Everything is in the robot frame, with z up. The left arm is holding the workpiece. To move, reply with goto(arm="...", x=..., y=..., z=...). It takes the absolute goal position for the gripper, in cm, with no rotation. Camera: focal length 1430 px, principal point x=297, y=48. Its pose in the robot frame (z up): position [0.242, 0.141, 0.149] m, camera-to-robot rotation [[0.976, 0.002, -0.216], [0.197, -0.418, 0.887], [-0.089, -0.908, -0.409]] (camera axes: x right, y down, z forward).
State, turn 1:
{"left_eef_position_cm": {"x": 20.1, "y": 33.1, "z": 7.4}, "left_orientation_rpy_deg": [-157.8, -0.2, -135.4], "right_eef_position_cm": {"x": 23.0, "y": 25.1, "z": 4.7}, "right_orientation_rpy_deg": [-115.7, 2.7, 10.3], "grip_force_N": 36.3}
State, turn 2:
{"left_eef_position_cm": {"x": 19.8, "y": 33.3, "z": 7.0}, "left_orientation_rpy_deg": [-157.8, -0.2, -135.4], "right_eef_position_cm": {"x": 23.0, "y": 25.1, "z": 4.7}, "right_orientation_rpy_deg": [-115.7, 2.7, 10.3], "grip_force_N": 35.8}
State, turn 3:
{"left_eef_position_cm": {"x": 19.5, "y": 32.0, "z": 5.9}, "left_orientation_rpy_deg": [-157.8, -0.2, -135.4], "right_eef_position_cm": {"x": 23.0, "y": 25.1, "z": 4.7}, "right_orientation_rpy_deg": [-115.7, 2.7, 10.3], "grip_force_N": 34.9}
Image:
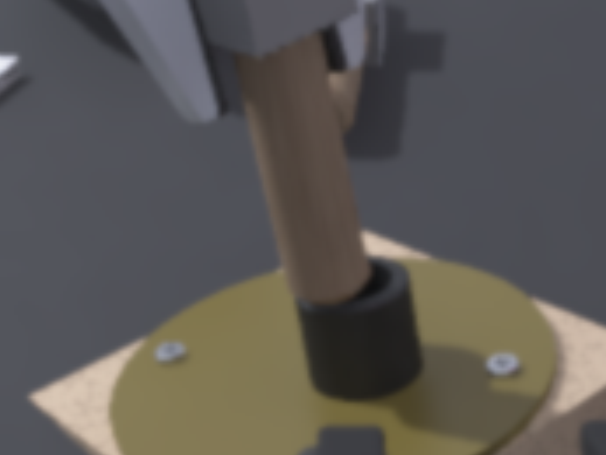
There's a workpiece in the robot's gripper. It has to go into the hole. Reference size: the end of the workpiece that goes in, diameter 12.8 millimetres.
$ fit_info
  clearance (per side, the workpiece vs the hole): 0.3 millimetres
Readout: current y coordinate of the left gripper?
32.0 cm

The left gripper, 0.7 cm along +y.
goto(arm="left", x=19.5, y=32.7, z=5.9)

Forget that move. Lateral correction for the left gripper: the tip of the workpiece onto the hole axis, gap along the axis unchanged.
goto(arm="left", x=19.7, y=32.7, z=5.9)
